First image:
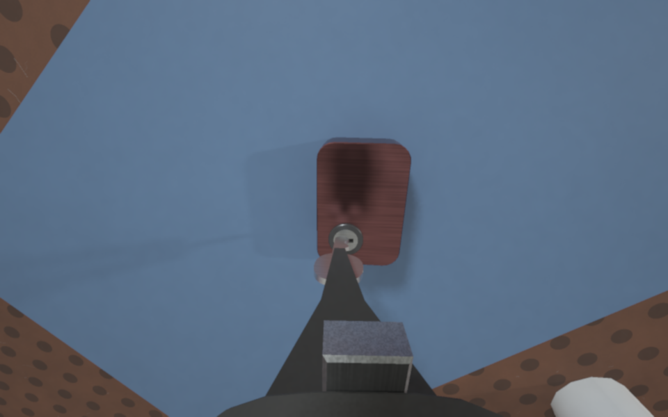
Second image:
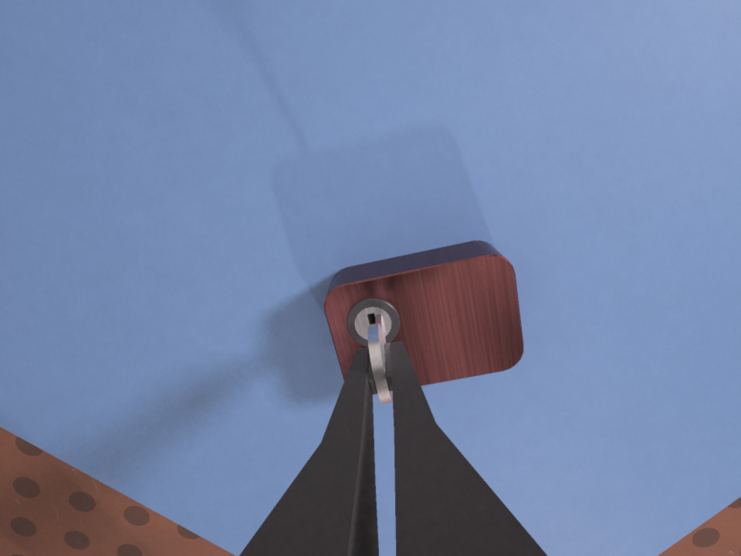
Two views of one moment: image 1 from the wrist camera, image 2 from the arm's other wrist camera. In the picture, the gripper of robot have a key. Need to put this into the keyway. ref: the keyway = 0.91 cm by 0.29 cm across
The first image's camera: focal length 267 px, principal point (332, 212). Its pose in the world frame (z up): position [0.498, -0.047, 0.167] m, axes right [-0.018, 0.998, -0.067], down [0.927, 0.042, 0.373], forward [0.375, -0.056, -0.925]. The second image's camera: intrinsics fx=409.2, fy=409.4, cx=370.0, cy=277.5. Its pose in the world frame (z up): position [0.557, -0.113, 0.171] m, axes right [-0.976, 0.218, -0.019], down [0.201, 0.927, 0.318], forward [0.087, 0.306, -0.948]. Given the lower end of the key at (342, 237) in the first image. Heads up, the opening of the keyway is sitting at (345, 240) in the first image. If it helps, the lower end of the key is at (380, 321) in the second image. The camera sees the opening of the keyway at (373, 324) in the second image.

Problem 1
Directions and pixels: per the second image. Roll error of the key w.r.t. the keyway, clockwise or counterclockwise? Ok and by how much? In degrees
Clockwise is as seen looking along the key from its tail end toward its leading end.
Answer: 0 deg

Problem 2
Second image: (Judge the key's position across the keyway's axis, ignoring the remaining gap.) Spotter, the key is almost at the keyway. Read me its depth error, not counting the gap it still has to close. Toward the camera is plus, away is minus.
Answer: +2.5 mm

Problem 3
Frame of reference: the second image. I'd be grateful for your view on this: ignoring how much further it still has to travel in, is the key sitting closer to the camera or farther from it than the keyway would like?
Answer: closer

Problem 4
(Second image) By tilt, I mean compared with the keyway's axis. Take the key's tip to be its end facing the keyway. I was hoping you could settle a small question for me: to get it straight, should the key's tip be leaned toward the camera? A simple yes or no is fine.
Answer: Yes

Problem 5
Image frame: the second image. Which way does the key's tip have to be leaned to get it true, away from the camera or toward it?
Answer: Toward

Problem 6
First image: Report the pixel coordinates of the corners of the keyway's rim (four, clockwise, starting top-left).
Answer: (338, 238), (353, 238), (353, 243), (338, 242)

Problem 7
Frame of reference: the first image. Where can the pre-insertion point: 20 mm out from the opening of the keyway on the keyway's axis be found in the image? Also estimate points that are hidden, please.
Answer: (344, 258)

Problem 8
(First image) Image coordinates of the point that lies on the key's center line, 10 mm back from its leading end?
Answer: (341, 245)

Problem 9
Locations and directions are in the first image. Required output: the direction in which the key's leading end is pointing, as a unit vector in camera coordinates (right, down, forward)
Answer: [0.10, -0.37, 0.92]

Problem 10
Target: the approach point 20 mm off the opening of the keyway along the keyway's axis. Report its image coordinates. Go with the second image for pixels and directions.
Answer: (372, 348)

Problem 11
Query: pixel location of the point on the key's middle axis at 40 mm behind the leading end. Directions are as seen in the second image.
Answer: (381, 375)

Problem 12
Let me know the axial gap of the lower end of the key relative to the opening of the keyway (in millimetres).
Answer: 3.1 mm

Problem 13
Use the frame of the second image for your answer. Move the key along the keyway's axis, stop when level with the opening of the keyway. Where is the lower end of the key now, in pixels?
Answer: (380, 318)

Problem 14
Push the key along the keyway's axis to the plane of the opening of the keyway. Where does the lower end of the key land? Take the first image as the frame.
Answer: (342, 235)
